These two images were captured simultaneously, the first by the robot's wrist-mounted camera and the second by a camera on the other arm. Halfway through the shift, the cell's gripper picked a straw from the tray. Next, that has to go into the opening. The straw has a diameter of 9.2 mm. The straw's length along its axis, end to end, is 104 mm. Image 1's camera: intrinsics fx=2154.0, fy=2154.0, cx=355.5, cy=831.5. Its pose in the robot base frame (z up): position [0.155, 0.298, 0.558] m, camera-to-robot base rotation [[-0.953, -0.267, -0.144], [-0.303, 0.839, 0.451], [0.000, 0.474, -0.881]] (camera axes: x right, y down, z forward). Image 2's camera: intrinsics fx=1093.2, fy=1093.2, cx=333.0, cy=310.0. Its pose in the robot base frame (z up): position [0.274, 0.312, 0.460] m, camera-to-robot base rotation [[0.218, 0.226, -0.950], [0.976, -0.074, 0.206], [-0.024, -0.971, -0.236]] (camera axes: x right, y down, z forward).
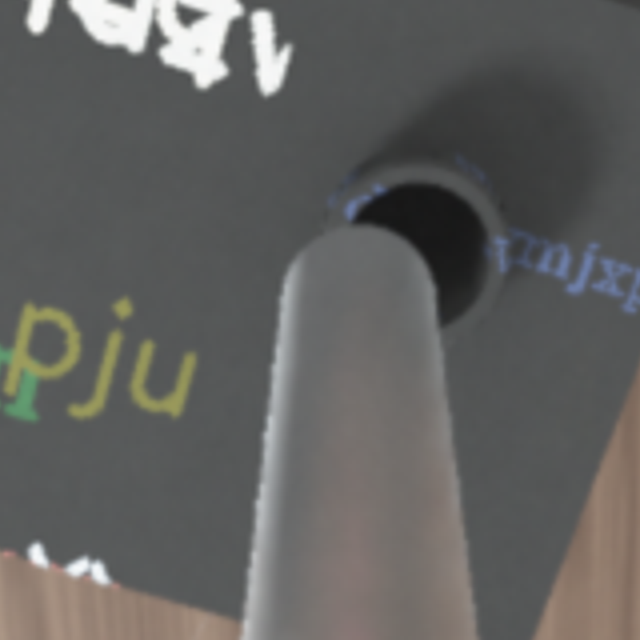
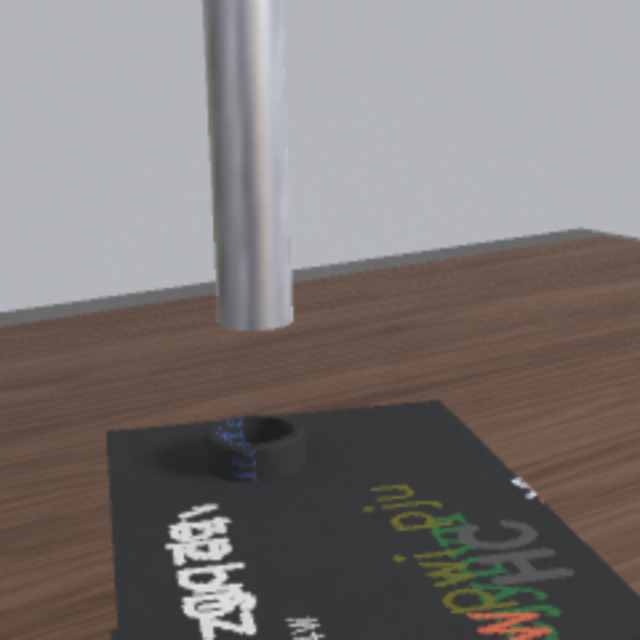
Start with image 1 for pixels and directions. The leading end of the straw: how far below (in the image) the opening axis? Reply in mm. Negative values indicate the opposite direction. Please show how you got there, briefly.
Tip at (358, 301), opening at (416, 258)
Gap along the axis ≈ 15.5 mm
Pushed straight in, it lands at (358, 242)
Its miss has a component of 15.9 px up in the image
Scale that way ≈ 14.97 px/mm
Offset = 15.9 / 14.97 = 1.1 mm
Answer: -1.1

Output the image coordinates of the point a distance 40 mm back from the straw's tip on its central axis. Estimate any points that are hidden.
(359, 532)

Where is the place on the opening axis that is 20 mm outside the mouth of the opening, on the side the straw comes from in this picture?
(424, 339)

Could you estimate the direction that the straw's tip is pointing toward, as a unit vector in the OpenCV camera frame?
[0.00, -0.47, 0.88]

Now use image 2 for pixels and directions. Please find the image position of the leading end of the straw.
(255, 321)

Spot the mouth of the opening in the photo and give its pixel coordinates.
(254, 429)

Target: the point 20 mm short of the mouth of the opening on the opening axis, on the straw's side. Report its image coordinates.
(247, 279)

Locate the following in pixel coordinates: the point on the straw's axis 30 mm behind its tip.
(245, 71)

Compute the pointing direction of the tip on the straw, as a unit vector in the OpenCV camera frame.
[0.02, 0.97, 0.24]

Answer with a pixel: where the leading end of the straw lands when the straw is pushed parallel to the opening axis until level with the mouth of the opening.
(260, 440)
